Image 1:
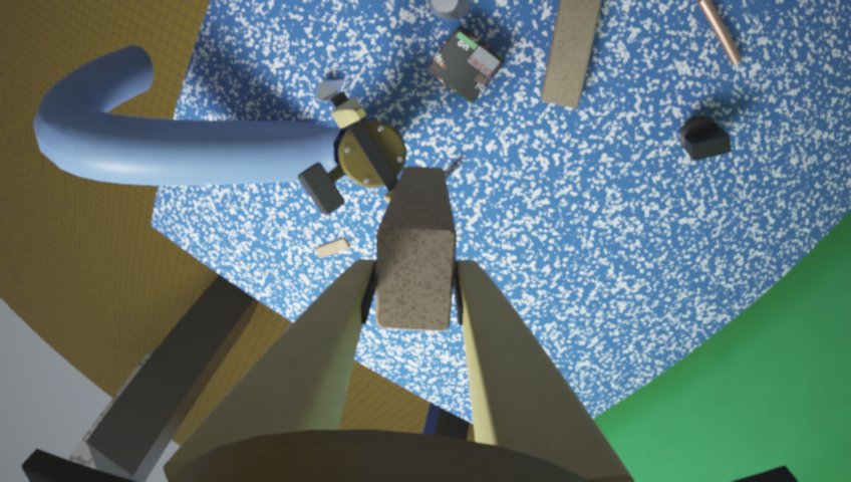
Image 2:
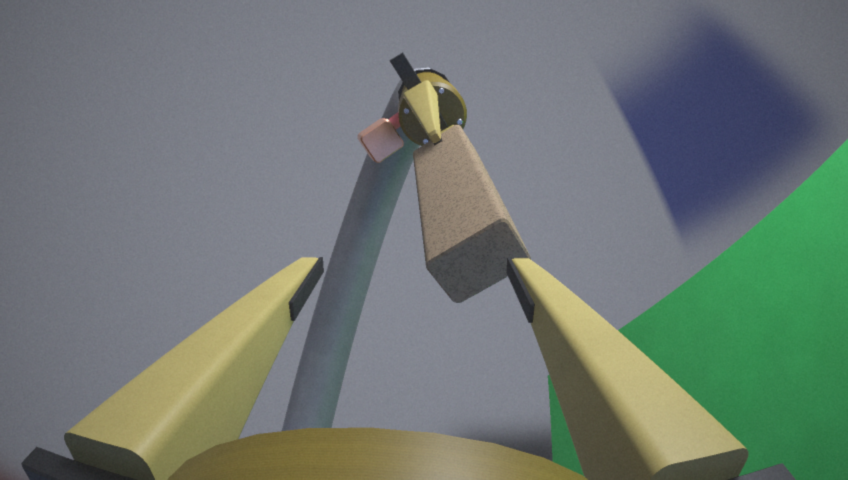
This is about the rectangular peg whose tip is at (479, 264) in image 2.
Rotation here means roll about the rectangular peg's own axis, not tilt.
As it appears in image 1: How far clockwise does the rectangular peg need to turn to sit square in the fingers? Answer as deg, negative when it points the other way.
-3
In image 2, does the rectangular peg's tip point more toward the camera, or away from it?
Toward
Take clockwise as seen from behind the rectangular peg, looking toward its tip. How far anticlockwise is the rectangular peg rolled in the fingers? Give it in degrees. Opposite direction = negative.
-3
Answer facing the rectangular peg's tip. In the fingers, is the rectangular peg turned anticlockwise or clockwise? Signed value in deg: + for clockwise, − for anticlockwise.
-3
